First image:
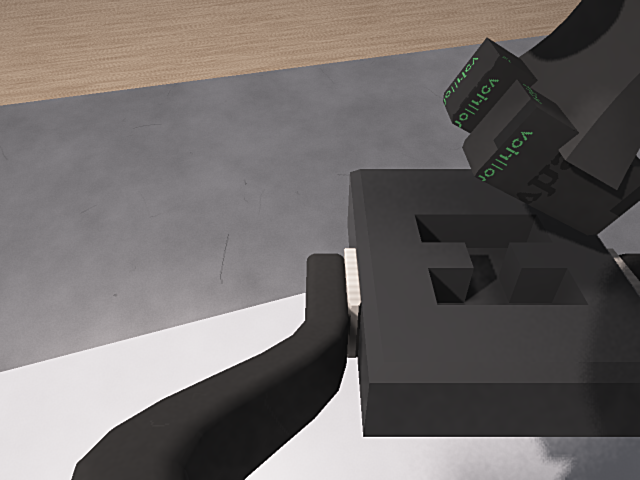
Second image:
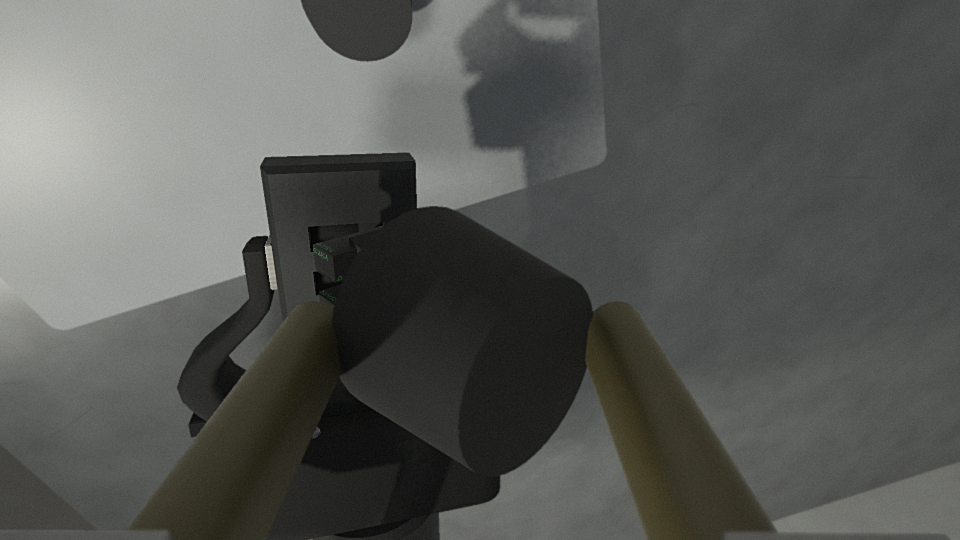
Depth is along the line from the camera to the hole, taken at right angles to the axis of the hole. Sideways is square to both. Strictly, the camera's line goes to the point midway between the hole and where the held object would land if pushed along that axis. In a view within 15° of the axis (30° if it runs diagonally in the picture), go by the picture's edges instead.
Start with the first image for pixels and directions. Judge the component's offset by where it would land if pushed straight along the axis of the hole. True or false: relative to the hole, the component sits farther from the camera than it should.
True

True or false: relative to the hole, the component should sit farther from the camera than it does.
False

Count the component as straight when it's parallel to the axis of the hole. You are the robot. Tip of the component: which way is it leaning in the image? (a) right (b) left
b

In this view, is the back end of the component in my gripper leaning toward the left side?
No

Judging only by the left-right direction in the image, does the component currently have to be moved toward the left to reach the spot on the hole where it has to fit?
No

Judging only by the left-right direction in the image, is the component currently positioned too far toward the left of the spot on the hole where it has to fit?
Yes
